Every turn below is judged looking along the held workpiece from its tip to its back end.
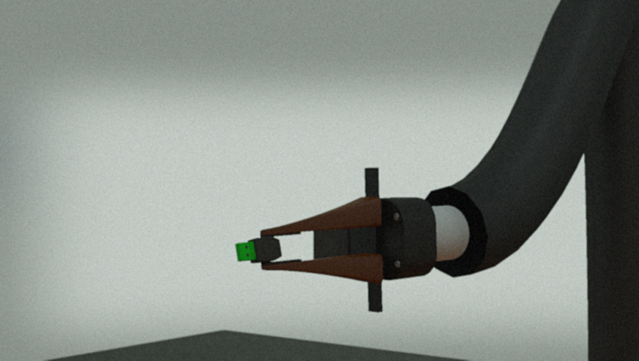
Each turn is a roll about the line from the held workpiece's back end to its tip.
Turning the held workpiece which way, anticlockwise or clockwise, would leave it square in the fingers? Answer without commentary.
clockwise
